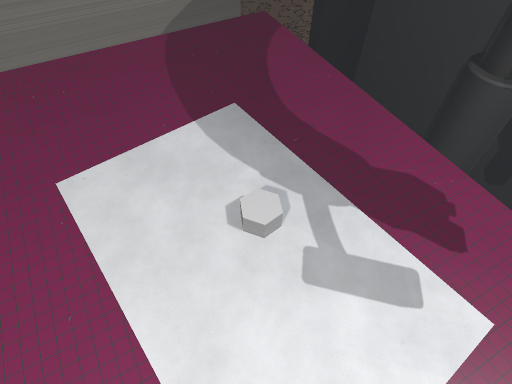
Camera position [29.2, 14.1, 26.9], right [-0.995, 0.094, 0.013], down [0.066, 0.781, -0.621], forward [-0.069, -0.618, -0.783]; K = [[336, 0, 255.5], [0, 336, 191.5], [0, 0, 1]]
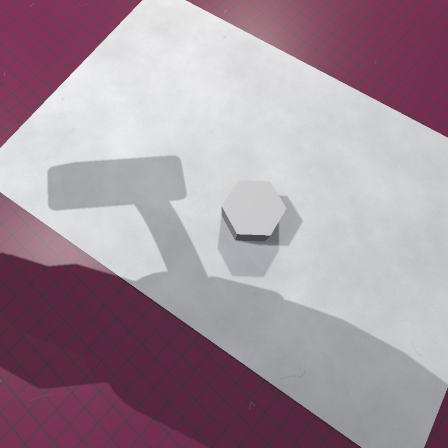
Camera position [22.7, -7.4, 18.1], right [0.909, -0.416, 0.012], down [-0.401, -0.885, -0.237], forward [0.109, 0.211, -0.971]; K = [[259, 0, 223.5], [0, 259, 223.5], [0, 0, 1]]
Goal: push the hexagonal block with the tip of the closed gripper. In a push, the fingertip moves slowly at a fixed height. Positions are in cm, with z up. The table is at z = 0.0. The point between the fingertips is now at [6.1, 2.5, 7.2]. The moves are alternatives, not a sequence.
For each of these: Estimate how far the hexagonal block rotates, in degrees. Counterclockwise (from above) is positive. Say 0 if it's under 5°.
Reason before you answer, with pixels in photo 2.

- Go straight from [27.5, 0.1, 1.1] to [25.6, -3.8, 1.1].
Center of mass: [252, 212]
Path: [239, 161] to [238, 219]
Looking along the push, its line passes 0.9 cm right of the center of mass.
Pushing on the right turns it counterclockwise.
Answer: 40

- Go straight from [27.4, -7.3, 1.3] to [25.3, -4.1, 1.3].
Center of mass: [252, 212]
Path: [286, 255] to [236, 225]
Looking along the push, its line passes 1.4 cm left of the center of mass.
Pushing on the left turns it clockwise.
Answer: -61

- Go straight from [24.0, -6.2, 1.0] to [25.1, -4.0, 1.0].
Center of mass: [252, 212]
Path: [231, 262] to [232, 224]
Looking along the push, its line passes 1.3 cm left of the center of mass.
Pushing on the left turns it clockwise.
Answer: -30

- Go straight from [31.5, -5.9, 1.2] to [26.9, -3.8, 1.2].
Center of mass: [252, 212]
Path: [329, 211] to [255, 211]
The line of the push goes through the center of mass.
That leaves almost no lever to turn it.
Answer: 0
